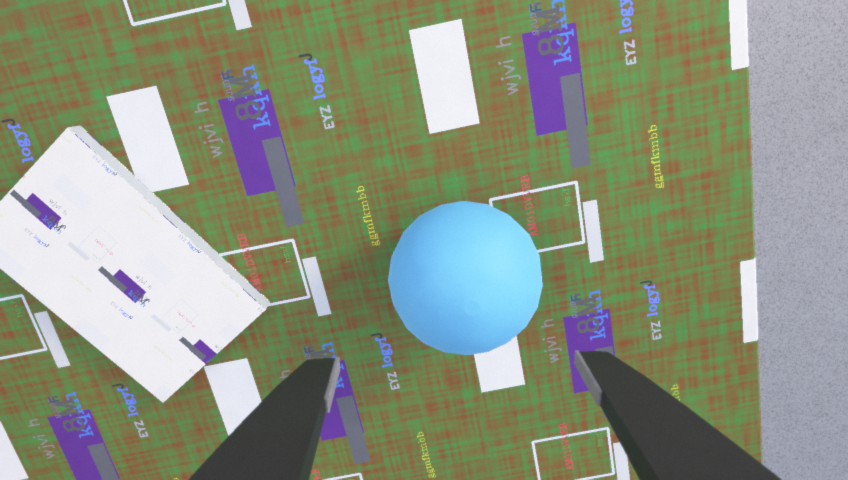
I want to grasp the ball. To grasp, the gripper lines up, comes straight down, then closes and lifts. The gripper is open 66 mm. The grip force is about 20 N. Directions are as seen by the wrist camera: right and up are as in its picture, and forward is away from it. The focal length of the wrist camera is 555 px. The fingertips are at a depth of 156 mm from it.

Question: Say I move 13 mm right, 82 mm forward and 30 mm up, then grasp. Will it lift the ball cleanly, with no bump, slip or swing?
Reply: No

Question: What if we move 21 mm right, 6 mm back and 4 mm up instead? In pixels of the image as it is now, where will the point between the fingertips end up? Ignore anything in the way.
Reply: [535, 349]

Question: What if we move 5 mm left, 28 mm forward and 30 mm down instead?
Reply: [437, 433]

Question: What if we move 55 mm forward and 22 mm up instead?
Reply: [448, 269]

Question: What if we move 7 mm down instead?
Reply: [457, 385]
